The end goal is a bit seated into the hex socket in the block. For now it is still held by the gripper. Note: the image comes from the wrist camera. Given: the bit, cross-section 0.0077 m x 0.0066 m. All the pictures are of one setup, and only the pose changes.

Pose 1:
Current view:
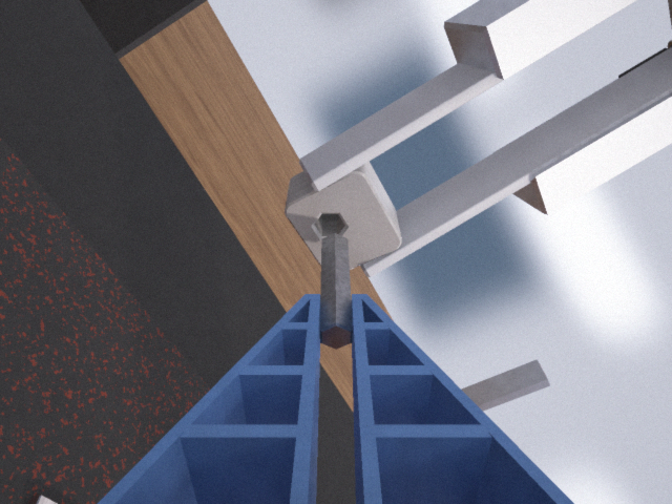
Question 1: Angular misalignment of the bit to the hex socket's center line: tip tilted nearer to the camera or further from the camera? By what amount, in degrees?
1.3 degrees nearer
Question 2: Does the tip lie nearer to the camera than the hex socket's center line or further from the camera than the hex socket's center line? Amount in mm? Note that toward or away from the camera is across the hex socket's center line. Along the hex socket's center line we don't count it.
2 mm further
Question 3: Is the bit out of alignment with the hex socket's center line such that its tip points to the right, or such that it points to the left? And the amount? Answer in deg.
0.4 degrees left
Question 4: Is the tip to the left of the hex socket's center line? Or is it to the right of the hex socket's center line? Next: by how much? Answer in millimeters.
1 mm right
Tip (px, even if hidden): (334, 244)
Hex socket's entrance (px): (329, 226)

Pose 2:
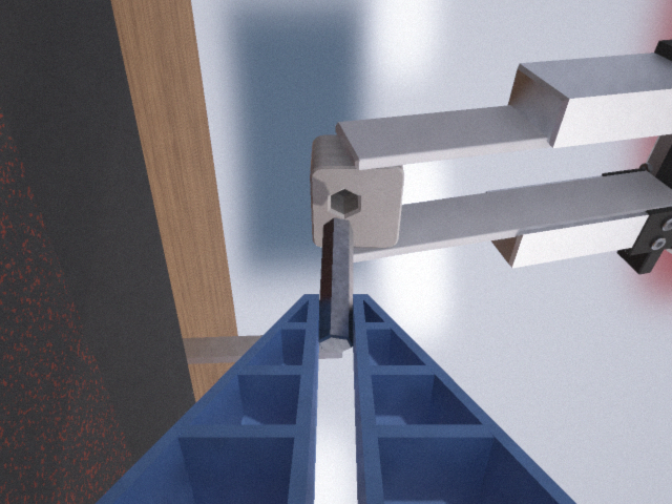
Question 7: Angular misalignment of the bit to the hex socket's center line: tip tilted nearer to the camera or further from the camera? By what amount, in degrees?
8.8 degrees nearer
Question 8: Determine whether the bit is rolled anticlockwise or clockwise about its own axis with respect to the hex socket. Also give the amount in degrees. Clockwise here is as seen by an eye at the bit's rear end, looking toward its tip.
15.5 degrees anticlockwise
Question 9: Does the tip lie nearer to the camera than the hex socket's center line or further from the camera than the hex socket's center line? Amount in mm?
2 mm further
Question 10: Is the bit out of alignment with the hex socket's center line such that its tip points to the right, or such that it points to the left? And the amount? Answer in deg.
1.4 degrees right
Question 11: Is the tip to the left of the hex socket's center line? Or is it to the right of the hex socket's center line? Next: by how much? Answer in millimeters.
2 mm left
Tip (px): (338, 226)
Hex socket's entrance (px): (344, 203)

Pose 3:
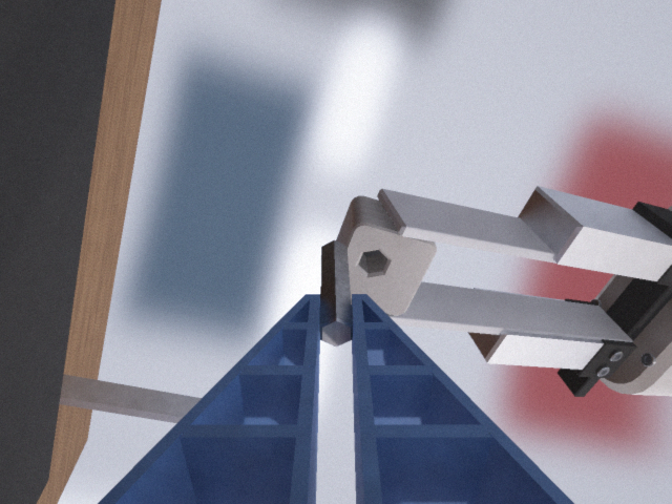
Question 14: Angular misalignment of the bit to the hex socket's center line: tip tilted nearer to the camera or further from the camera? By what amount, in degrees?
2.7 degrees further
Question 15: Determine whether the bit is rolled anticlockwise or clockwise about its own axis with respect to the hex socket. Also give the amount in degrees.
18.4 degrees anticlockwise
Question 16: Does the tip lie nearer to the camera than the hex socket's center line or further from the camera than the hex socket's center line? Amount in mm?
6 mm nearer
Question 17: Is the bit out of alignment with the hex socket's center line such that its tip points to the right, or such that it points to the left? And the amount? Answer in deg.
0.9 degrees left
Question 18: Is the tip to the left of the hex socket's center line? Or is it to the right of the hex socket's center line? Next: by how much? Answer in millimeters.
10 mm left
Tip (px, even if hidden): (334, 251)
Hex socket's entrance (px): (373, 263)

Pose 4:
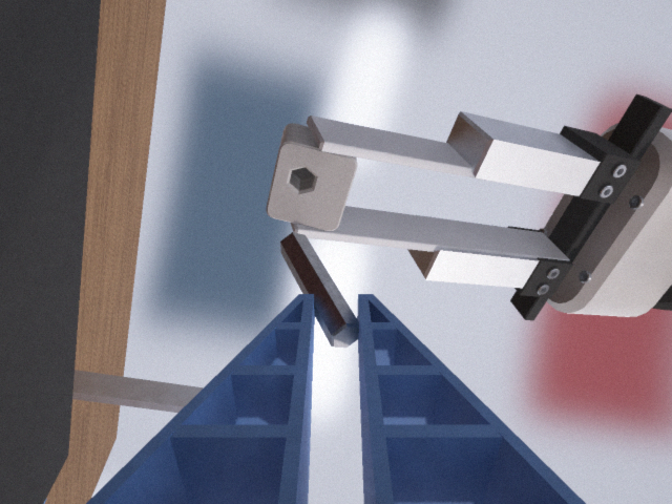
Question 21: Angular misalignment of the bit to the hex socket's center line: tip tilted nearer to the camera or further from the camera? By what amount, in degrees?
3.0 degrees nearer
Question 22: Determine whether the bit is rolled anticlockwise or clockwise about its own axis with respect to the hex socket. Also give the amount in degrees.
16.8 degrees anticlockwise
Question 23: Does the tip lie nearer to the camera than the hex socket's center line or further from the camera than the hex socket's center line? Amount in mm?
3 mm further
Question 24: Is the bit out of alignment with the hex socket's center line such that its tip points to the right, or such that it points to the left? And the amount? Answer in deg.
23.9 degrees left
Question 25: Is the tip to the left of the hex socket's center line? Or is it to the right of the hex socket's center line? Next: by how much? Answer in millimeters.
0 mm
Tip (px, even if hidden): (292, 243)
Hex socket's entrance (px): (301, 180)
